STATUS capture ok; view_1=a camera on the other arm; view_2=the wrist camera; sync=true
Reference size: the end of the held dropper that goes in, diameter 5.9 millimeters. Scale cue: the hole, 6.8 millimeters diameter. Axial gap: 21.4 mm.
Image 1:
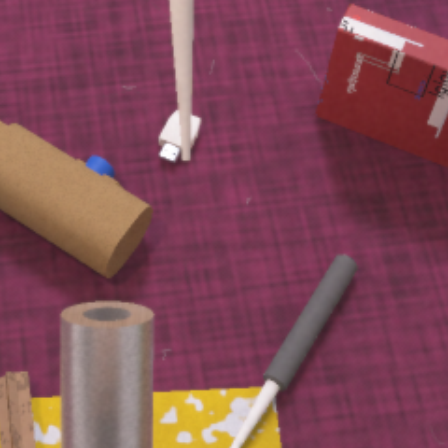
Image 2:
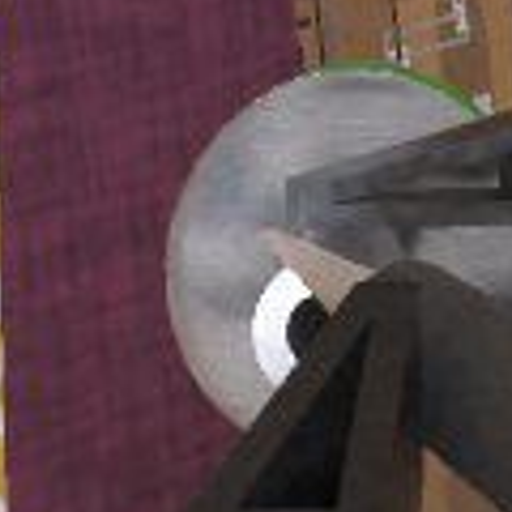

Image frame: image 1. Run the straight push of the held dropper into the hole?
Not yet. Tilt the held dropper's rear end 3 deg right and 16 deg farther from the camera, pivoting on its tip. Move the held dropper 11.0 mm left and 3.9 mm closer to the camera. Then guide it straight in.

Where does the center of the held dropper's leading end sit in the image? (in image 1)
(186, 159)

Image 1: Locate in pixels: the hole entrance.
(107, 314)

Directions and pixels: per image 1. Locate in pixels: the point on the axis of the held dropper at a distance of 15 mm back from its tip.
(183, 59)

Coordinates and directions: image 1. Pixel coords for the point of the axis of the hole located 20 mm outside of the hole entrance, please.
(108, 172)

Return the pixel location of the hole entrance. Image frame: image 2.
(321, 330)

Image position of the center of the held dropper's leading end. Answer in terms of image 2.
(264, 231)

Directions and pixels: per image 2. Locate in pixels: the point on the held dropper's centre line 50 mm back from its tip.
(394, 324)

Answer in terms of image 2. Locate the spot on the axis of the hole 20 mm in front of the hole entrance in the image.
(307, 359)

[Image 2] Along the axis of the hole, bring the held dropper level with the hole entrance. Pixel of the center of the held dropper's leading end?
(282, 210)

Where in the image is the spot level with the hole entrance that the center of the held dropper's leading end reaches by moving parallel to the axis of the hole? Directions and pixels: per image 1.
(185, 306)
